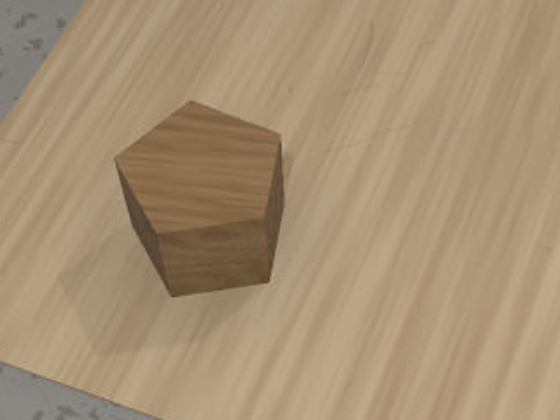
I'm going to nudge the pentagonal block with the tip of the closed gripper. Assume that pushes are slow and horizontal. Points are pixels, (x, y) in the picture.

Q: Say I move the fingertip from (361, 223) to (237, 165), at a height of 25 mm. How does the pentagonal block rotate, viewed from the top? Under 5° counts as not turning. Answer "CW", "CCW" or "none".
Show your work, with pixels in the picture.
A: In the picture, it goes mostly left.
The center of mass is at (206, 202). Projected to the push's height, it's at (205, 193).
The push's line passes above the center of mass.
Pushing left, above the center of mass, turns it counterclockwise.
Answer: CCW
